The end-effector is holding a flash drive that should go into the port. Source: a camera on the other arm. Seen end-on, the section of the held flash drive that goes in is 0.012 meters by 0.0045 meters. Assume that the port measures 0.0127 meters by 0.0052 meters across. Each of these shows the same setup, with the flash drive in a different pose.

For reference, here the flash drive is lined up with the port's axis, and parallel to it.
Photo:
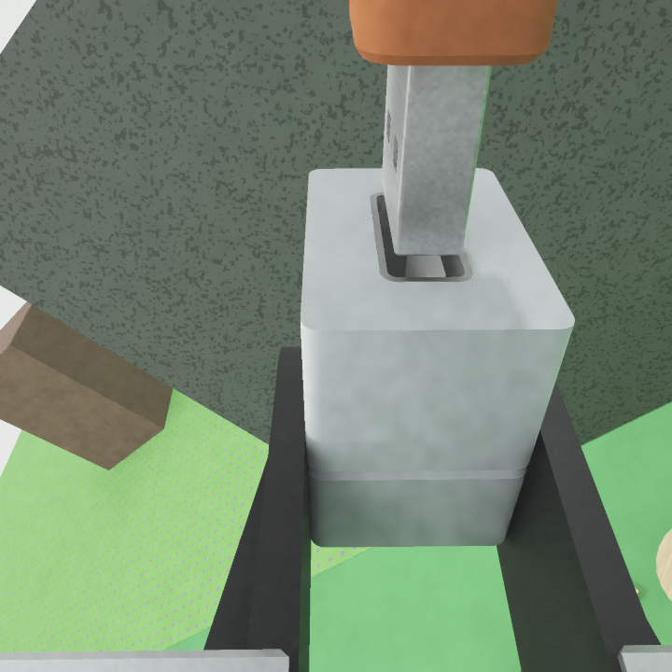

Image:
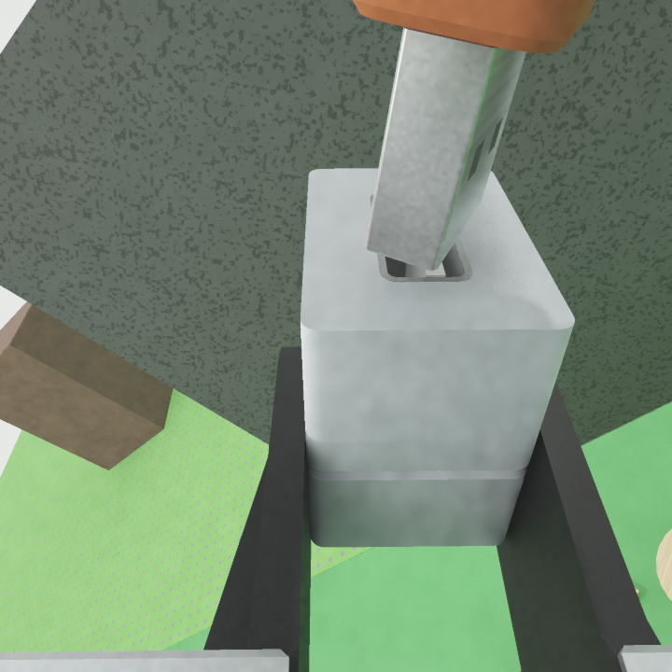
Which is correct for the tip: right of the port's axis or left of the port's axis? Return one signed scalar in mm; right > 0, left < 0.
1
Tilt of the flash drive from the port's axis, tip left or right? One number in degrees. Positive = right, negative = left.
-7
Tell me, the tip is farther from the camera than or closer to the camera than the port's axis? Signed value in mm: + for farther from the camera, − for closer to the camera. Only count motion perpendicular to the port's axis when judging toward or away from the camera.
-5
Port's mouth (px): (415, 231)

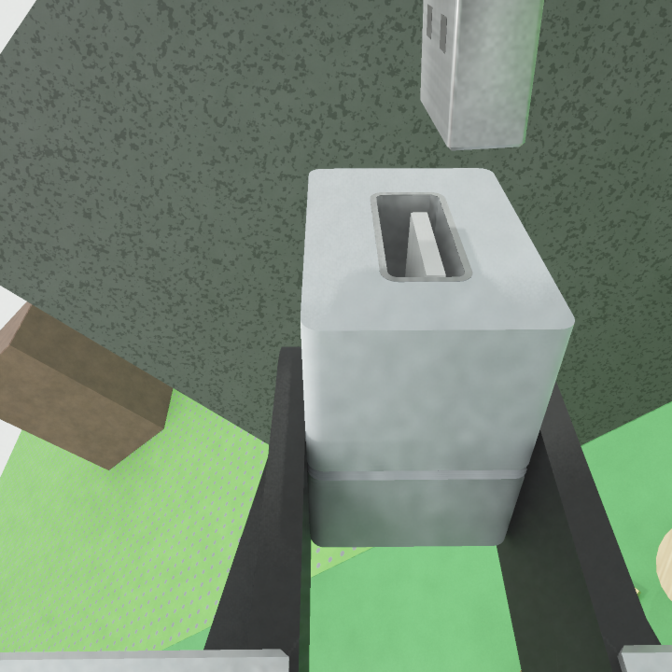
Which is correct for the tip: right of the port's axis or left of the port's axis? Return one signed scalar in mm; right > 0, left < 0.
3
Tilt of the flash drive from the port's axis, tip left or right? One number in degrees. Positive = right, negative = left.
4
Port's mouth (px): (415, 231)

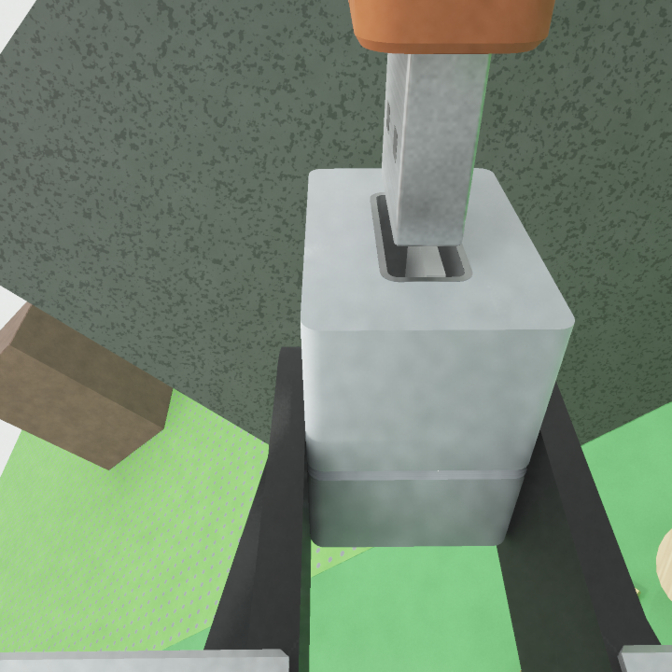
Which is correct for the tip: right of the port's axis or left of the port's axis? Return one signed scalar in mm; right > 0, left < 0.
0
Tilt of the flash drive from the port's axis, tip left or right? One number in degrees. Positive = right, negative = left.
0
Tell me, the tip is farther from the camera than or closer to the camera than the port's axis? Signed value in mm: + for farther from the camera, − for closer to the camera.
0
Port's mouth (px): (415, 231)

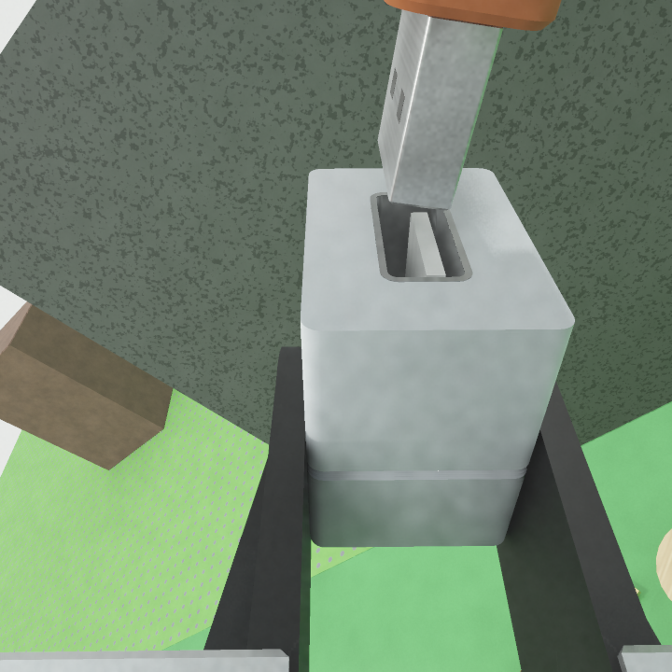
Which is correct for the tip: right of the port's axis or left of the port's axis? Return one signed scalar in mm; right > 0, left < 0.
-1
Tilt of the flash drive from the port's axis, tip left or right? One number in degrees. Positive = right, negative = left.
-8
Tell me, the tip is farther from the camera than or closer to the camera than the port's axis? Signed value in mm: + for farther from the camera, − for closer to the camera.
4
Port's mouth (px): (415, 231)
